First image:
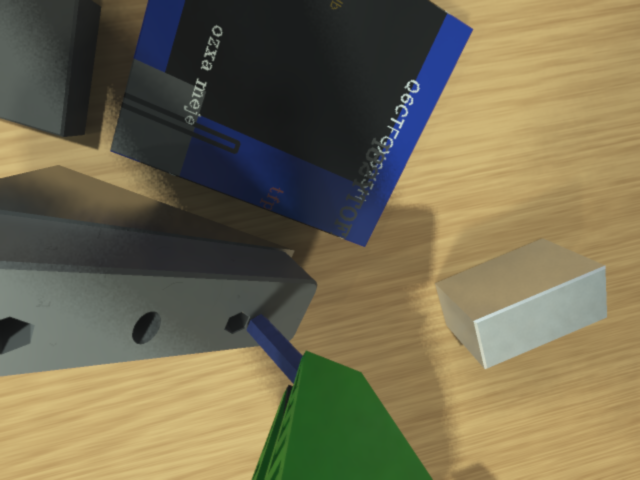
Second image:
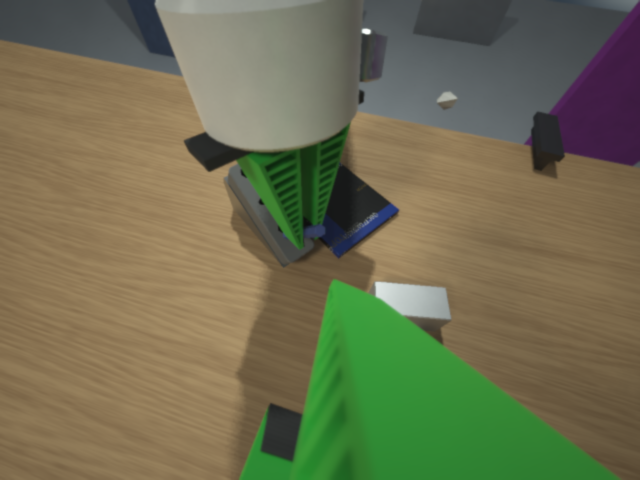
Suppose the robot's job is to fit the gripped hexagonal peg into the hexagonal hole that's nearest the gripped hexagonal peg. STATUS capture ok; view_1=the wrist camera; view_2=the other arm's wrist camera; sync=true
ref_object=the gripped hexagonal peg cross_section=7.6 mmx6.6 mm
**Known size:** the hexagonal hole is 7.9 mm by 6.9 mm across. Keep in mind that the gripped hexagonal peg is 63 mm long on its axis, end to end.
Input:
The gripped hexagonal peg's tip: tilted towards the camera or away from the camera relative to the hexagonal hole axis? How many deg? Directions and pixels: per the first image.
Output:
5.5° towards
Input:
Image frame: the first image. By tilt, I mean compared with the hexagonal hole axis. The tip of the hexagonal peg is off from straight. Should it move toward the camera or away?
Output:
away
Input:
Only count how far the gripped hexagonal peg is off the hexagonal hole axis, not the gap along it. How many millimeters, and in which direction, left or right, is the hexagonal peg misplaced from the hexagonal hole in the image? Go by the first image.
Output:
4.5 mm, right
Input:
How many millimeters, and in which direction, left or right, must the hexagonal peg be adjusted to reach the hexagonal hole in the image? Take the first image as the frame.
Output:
4.5 mm, left
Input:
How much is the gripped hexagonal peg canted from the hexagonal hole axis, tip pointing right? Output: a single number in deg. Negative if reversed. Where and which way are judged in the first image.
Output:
-5.6
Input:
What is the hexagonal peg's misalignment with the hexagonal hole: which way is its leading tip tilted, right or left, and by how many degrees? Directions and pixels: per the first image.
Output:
Left, 5.6 degrees
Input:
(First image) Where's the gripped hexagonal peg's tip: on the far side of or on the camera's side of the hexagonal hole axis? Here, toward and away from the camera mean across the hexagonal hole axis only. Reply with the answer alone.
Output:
far side
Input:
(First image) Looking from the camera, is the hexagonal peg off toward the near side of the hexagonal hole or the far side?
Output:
Far side
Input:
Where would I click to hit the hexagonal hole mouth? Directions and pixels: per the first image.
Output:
(237, 323)
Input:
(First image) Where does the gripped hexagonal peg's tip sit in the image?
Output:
(256, 323)
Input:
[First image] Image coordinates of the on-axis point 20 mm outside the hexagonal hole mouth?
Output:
(268, 370)
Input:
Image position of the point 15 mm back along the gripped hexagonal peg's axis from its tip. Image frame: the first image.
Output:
(284, 354)
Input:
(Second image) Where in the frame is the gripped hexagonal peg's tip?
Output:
(287, 234)
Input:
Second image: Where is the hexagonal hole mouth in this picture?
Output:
(282, 228)
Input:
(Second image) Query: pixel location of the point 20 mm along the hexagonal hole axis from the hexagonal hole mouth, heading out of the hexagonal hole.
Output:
(288, 223)
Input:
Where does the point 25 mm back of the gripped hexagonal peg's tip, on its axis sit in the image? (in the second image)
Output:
(298, 233)
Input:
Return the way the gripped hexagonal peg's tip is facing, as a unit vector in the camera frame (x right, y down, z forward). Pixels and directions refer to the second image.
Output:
[-0.43, 0.03, 0.90]
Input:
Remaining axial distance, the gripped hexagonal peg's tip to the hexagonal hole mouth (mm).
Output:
0.6 mm
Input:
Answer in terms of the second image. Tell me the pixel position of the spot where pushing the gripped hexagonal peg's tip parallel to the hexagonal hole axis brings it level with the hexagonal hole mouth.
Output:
(286, 234)
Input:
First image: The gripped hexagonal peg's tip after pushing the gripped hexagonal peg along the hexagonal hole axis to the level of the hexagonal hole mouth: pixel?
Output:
(255, 322)
